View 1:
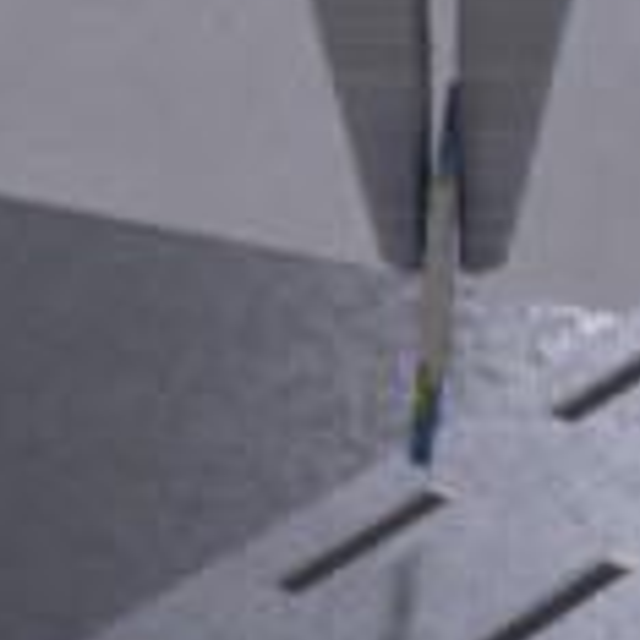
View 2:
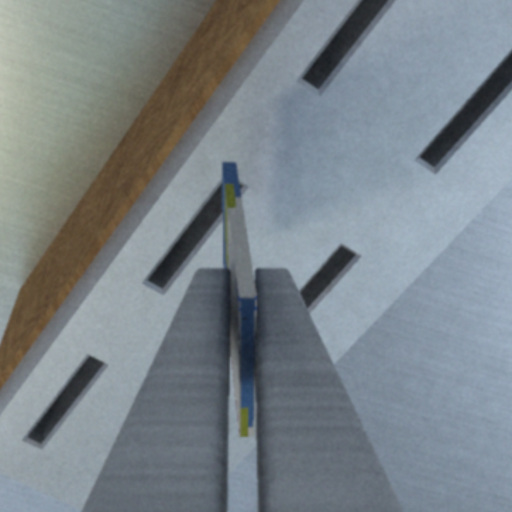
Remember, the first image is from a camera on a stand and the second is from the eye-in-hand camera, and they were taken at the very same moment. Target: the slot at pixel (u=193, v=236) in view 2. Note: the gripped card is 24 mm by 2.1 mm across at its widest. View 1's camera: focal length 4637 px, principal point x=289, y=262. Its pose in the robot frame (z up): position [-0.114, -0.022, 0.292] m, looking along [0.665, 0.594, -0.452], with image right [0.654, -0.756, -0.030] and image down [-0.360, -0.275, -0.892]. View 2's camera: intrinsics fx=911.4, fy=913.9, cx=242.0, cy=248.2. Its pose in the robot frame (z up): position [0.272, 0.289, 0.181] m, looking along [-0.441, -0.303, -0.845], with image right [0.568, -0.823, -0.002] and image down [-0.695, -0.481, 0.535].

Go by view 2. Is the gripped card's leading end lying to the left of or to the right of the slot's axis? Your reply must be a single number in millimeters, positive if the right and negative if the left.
5.7

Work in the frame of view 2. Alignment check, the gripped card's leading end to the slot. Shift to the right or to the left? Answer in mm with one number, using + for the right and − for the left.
-5.7

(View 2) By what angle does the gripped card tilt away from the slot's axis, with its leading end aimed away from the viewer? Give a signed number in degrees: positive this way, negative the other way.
-3

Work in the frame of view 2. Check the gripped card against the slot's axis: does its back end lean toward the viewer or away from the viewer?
Away

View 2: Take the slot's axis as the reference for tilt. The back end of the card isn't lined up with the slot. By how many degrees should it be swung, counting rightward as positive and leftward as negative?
-5°

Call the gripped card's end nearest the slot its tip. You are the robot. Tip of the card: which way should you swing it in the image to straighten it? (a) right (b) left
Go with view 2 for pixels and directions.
a

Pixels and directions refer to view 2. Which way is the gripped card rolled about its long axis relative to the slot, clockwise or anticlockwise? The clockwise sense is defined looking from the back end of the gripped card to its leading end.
Anticlockwise

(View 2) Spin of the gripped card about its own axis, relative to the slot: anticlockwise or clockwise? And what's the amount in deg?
35 deg anticlockwise

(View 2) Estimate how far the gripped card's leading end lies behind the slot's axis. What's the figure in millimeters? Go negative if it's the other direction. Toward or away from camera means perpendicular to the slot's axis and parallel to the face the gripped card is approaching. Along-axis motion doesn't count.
-8.7

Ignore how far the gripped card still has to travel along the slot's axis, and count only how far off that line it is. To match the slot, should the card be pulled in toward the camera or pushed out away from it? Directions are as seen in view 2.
Pushed out
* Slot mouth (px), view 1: x=364, y=536
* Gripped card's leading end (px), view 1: x=429, y=405
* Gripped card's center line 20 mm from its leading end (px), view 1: x=442, y=239
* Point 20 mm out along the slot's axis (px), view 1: x=359, y=366
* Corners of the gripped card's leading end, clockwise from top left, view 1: x=429, y=345, x=448, y=347, x=430, y=468, x=409, y=466
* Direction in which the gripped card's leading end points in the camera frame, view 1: [-0.05, 0.86, 0.51]
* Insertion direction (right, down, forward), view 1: [0.03, 0.89, 0.45]
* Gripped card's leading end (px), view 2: x=229, y=229
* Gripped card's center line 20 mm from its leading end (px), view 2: x=239, y=311
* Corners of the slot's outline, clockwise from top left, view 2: x=227, y=177, x=243, y=187, x=162, y=291, x=146, y=282
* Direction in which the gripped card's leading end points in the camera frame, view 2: [-0.08, -0.58, 0.81]
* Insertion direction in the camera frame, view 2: [0.00, -0.53, 0.85]
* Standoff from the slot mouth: 11.2 mm
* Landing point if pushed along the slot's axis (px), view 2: x=230, y=193
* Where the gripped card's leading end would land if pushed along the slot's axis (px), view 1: x=431, y=499
